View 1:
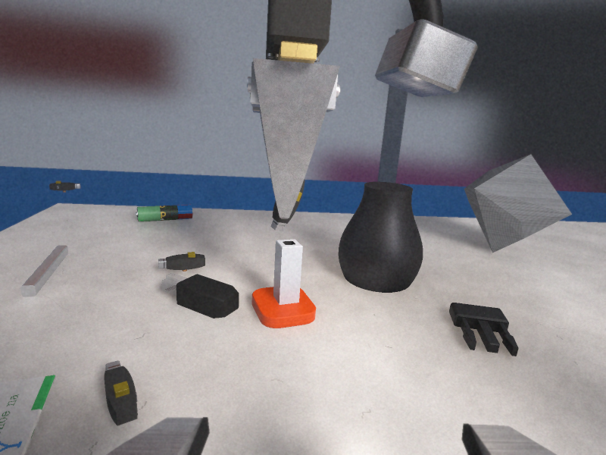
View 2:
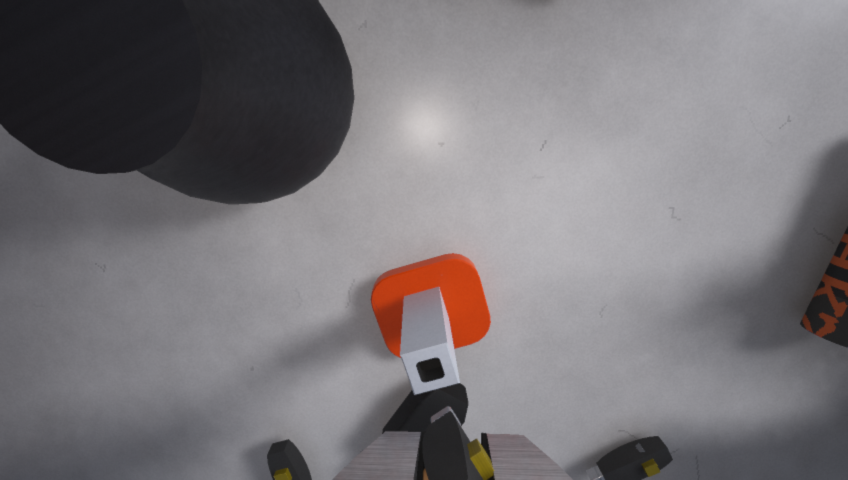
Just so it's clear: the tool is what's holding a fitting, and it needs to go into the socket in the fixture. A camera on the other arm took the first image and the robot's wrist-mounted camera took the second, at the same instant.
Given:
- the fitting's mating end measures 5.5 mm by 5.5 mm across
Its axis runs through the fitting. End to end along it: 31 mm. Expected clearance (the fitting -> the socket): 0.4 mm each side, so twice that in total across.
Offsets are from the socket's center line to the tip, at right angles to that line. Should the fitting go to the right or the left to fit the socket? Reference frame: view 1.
It should go to the right.
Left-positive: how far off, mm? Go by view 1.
7.3 mm
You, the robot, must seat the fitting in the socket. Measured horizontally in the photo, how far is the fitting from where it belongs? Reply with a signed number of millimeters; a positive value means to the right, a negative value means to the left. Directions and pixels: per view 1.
-7.3 mm
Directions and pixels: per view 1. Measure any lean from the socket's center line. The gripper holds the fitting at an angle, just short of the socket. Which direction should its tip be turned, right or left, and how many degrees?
Right, 18 degrees
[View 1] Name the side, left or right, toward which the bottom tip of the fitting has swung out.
left
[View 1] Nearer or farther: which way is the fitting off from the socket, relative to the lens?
Nearer
